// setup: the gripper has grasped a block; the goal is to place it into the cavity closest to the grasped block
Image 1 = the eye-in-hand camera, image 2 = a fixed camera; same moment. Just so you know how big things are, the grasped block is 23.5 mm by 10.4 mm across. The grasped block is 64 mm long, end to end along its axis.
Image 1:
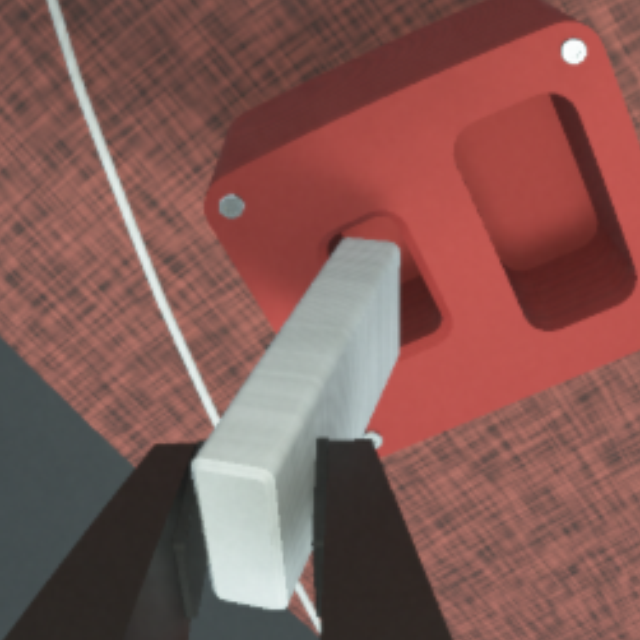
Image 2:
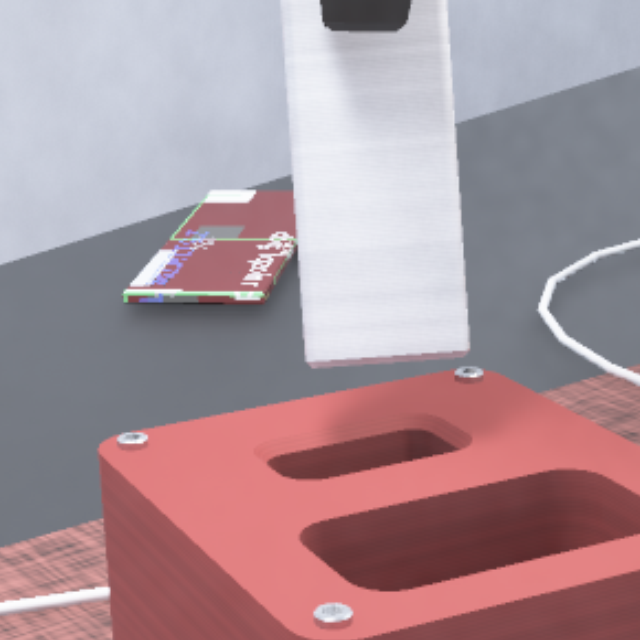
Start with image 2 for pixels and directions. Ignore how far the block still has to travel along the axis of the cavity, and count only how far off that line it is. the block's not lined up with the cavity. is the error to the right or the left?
to the right

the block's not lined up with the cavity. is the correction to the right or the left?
to the left

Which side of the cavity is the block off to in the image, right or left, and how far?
Right, 4 mm

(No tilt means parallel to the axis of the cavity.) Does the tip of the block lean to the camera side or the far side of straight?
It leans to the camera side, by 18°.

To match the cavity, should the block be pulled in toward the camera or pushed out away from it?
Pulled in

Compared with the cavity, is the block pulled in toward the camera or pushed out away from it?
Pushed out

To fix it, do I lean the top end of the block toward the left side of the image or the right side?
Right side

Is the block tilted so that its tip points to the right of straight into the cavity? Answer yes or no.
yes
